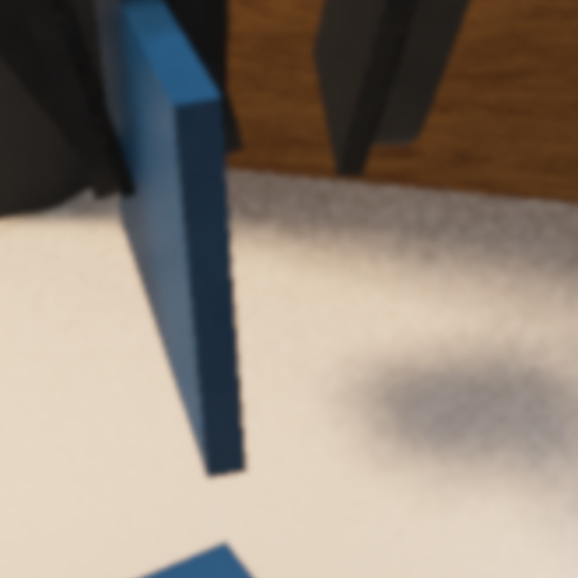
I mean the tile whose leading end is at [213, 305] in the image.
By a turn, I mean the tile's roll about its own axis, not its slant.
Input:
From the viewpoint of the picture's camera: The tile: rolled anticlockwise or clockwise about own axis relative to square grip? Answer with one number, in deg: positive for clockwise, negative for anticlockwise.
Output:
11

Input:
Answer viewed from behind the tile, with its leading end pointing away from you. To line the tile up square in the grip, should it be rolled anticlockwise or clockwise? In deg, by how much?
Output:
11° clockwise

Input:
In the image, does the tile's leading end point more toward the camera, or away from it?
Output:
toward
